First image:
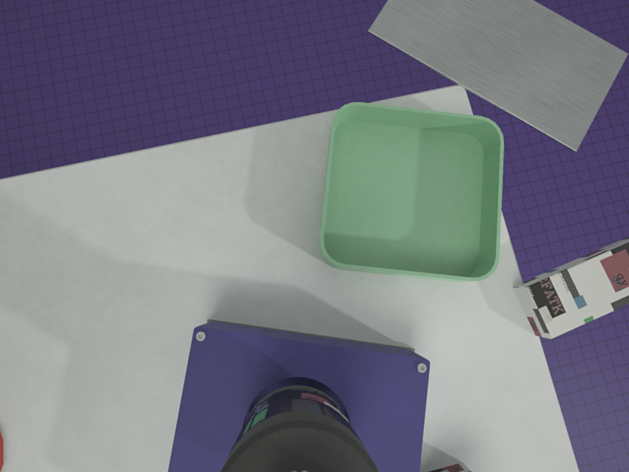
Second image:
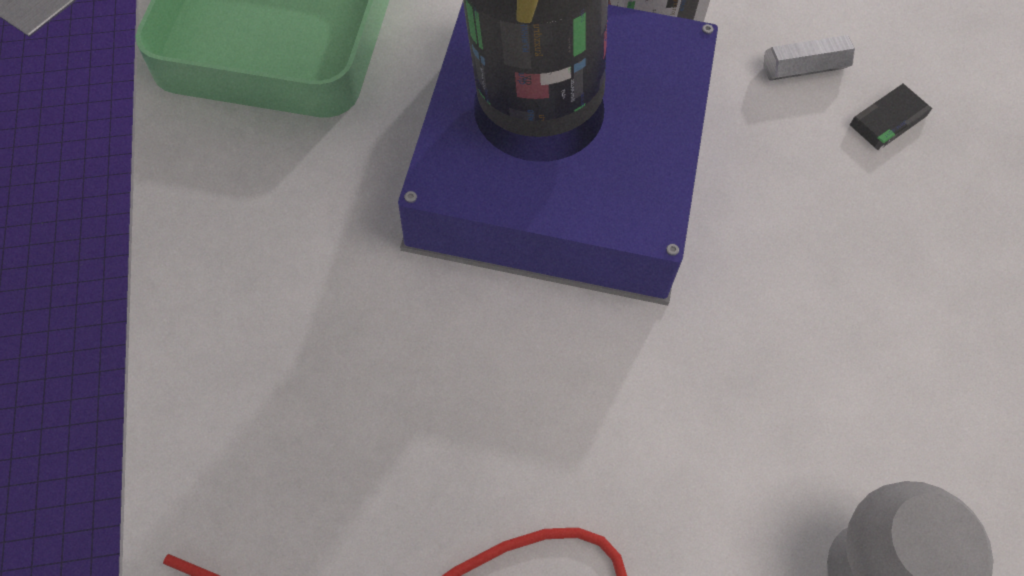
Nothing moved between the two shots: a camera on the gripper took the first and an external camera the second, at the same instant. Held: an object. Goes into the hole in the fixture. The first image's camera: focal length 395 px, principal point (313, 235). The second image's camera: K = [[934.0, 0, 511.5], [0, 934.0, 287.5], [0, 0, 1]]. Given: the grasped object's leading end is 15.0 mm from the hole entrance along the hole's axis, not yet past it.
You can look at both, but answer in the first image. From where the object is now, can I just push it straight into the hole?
Not yet. Swing the object's tail end 6° away from the camera, pivoting on its leading end. Then push it straight in.
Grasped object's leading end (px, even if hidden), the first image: (296, 443)
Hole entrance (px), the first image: (296, 433)
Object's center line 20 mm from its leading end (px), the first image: (297, 454)
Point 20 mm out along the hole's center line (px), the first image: (296, 446)
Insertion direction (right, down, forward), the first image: [-0.03, 0.14, 0.99]
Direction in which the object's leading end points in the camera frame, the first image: [-0.05, 0.23, 0.97]
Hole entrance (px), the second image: (539, 107)
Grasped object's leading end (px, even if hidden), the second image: (540, 88)
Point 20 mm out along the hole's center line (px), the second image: (541, 81)
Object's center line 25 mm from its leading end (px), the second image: (538, 52)
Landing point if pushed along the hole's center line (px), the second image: (539, 107)
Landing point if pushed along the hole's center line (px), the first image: (296, 433)
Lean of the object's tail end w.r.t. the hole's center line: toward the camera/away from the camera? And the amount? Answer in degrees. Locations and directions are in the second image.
1° away
